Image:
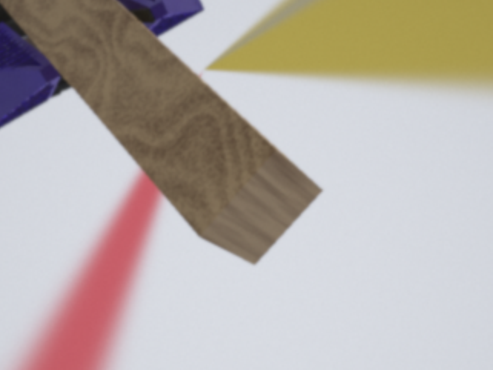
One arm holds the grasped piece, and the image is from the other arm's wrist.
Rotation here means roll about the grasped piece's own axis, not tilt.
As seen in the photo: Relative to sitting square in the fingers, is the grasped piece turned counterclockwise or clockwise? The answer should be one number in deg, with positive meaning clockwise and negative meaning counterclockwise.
-26

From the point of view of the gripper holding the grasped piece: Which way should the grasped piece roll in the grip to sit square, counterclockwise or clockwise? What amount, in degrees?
counterclockwise, 26°

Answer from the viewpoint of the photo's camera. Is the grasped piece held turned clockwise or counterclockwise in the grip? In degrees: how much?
counterclockwise, 26°

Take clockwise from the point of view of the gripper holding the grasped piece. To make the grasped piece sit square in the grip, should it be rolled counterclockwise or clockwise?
counterclockwise
